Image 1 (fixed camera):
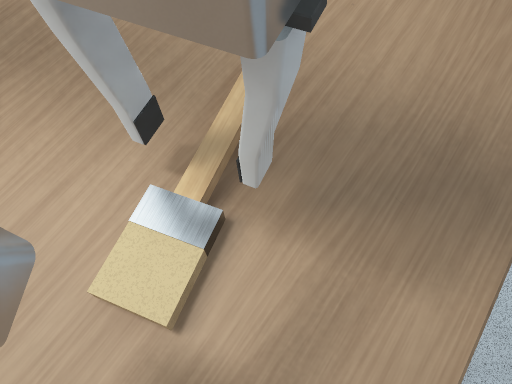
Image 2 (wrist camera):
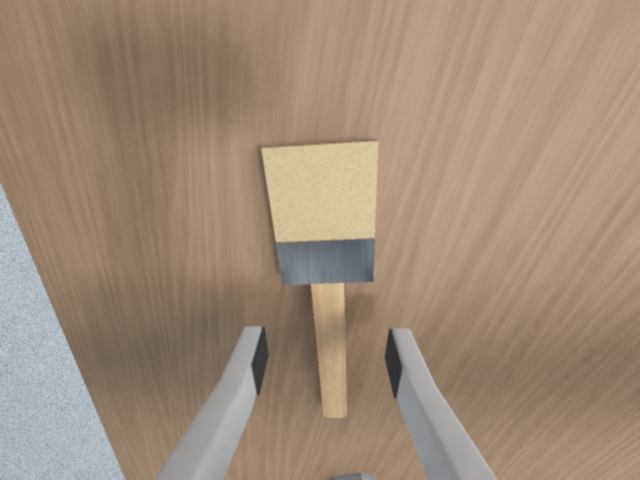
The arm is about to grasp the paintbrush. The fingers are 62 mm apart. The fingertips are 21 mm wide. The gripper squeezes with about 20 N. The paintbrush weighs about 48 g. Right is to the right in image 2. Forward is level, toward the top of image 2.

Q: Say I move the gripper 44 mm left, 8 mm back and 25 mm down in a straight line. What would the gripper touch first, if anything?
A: The paintbrush
